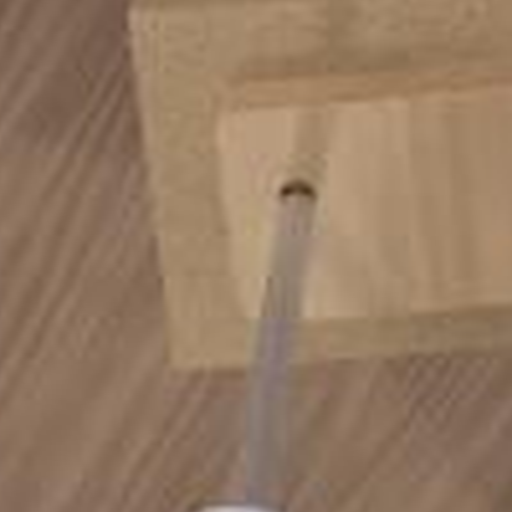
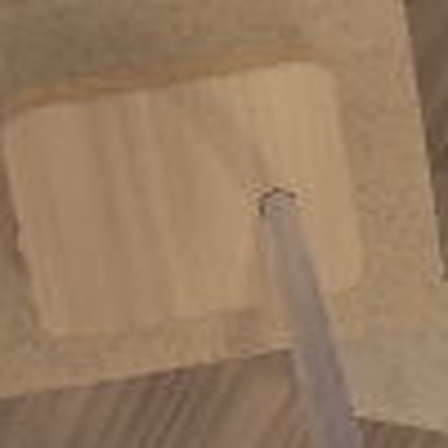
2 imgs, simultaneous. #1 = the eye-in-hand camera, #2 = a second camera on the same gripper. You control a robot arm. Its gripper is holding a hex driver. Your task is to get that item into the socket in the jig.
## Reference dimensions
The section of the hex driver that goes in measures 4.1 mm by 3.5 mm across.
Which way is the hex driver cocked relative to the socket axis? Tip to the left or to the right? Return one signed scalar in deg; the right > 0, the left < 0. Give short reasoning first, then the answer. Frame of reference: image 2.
Tip at [278, 207]
50 mm back along its center line: [320, 376]
If it were straight, that would be at [320, 376]
The difference has a component of 0.0 px to the right
At about 11.27 px/mm, that's 0.0 / 11.27 = 0.0 mm
Its tail end leans asin(0.0 / 50) = 0° that way
=> 0
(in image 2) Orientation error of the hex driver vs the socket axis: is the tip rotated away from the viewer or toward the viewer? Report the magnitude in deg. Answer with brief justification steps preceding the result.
If it were straight, the hex driver would be seen about 18° from end-on
It's seen about 18° from end-on
Its tail end leans 18 - 18 = 0°
=> 0°
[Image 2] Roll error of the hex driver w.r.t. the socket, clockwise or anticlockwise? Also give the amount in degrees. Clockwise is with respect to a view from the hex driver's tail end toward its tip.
Hard to tell from this view: probably between 18° clockwise and 12° anticlockwise. I'd look again from closer, or from another side.
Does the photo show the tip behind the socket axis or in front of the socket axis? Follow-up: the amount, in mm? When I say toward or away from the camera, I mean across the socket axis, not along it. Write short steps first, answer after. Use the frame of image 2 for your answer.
Image 2: tip at [278, 207], socket at [278, 208]
Image 1: tip at [297, 208], socket at [297, 197]
Let g be the gap along the axis, d the offset away from image 2's camera, and s the offset to the right in image 2
s ≈ 0.0 mm
In image 2 it looks 0.0 mm out along the axis: 0.31 g + 0.95 d = 0.0
In image 1 it looks 1.1 mm out along the axis: 0.37 g - 0.88 d + 0.31 s = 1.1
Solving: g = 1.7 mm, d = -0.5 mm
=> In front, 0.5 mm
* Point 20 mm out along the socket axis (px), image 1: [286, 265]
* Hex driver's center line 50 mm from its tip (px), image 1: [267, 397]
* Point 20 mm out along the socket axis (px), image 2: [293, 267]
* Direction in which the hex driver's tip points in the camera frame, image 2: [0.06, -0.45, 0.89]
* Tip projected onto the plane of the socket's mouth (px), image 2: [276, 203]
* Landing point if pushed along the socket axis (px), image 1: [298, 202]
